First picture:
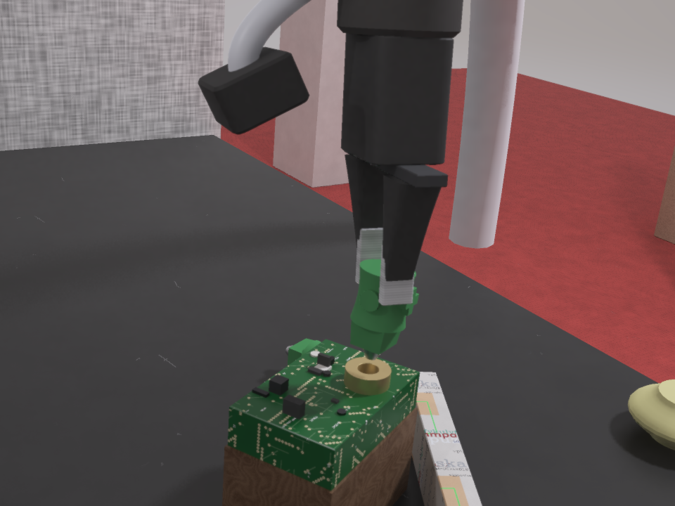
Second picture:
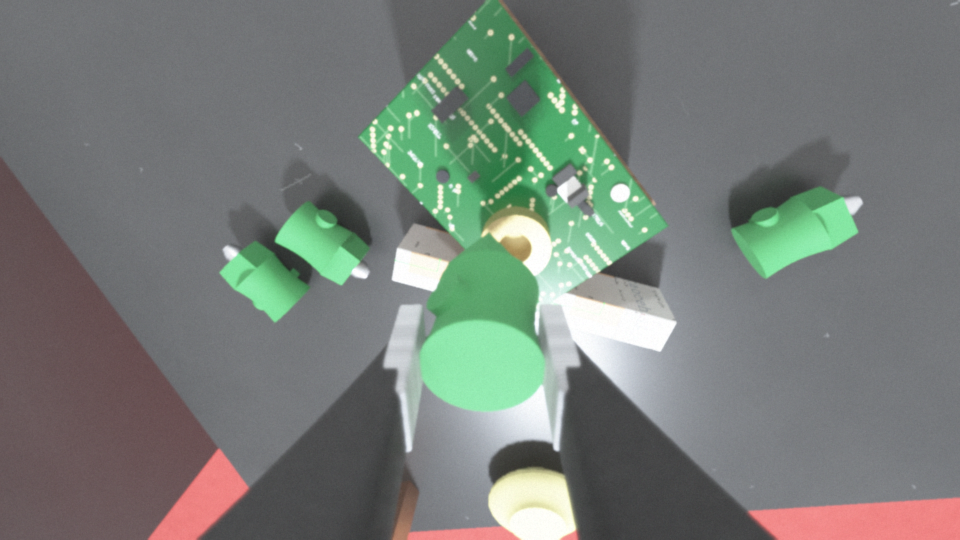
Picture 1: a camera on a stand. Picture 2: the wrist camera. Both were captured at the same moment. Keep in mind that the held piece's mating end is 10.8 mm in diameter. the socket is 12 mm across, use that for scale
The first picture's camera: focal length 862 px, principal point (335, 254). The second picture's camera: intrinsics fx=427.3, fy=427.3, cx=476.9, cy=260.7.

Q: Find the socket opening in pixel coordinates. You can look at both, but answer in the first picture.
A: (368, 368)
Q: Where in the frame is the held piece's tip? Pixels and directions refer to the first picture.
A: (370, 357)
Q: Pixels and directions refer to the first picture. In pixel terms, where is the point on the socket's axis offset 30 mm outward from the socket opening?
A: (373, 319)
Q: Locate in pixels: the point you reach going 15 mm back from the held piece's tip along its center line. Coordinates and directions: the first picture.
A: (375, 332)
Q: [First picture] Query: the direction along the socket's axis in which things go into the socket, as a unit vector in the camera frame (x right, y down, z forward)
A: [-0.08, 0.93, 0.37]
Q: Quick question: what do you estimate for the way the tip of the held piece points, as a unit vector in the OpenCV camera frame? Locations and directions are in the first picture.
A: [-0.16, 0.94, 0.30]
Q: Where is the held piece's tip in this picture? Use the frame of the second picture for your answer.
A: (491, 255)
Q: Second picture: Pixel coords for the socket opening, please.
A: (514, 249)
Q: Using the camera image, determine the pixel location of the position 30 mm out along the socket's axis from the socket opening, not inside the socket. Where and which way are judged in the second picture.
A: (511, 291)
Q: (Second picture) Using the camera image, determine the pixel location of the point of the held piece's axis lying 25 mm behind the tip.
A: (487, 301)
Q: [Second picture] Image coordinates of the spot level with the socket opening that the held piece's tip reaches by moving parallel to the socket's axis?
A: (494, 242)
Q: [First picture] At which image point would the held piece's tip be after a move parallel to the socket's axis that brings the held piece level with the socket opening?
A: (368, 375)
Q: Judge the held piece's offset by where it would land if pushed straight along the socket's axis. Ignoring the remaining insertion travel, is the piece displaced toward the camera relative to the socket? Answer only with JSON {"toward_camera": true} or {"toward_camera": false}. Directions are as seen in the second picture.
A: {"toward_camera": true}
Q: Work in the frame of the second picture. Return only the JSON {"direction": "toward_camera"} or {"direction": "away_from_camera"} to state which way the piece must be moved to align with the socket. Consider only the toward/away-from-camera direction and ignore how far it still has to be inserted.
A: {"direction": "away_from_camera"}
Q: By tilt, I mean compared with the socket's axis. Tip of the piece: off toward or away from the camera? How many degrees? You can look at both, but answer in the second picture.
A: Toward, 5°
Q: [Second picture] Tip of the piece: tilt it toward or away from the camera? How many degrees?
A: Away, 5°
